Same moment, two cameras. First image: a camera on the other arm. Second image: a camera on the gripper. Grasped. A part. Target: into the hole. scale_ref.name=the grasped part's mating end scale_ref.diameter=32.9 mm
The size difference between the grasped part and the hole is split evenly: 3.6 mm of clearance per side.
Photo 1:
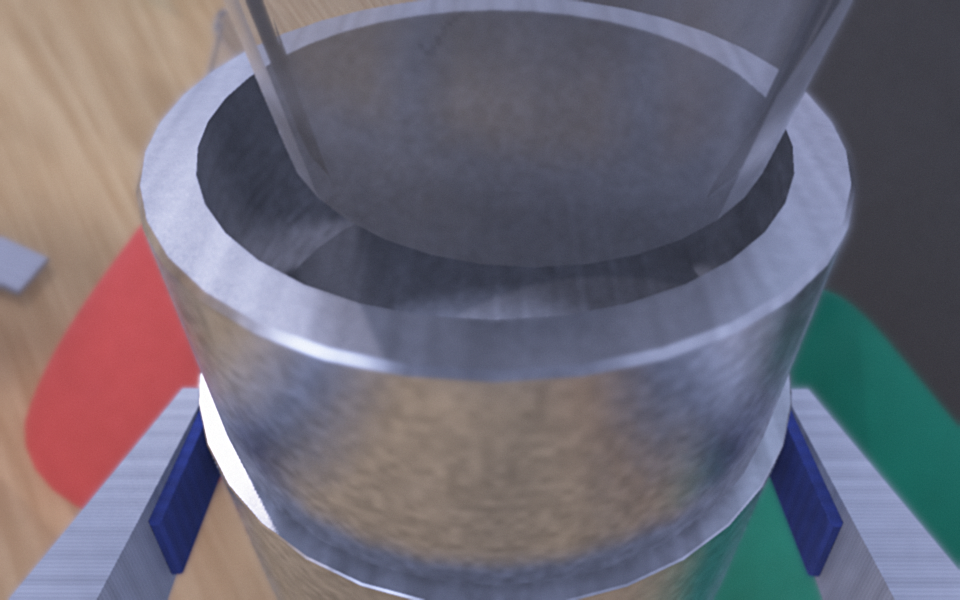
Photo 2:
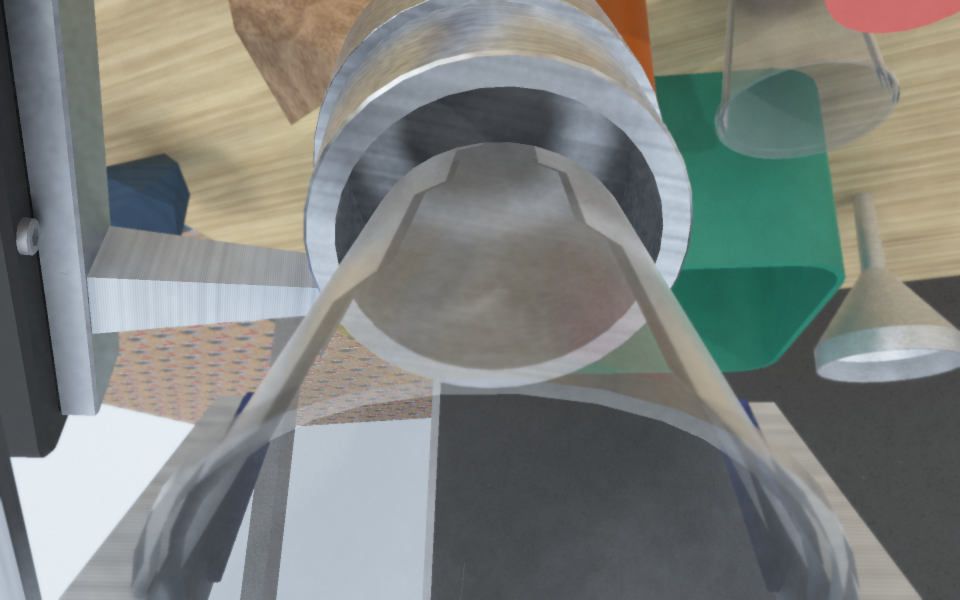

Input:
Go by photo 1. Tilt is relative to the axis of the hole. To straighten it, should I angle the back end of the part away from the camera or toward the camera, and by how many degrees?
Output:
Away from the camera, 5 degrees
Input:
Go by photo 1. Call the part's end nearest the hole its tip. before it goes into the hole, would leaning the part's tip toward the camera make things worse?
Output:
no
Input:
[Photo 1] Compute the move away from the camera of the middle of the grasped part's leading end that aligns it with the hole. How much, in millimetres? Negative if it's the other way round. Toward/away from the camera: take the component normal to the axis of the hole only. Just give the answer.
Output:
-0.3
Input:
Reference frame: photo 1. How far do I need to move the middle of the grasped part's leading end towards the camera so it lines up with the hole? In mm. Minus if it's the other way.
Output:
0.3
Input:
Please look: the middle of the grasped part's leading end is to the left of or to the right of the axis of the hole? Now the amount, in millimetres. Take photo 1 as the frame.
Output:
Right, 2.2 mm
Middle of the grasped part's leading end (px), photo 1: (525, 99)
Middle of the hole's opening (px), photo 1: (494, 120)
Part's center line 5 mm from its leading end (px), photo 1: (528, 30)
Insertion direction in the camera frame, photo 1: [0.01, 0.73, 0.68]
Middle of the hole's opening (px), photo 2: (500, 246)
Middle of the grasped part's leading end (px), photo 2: (499, 268)
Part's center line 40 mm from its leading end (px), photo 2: (493, 540)
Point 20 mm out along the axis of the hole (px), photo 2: (513, 351)
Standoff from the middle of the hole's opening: 1.4 mm
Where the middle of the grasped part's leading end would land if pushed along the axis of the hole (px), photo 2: (498, 261)
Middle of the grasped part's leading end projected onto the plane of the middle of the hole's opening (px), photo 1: (524, 118)
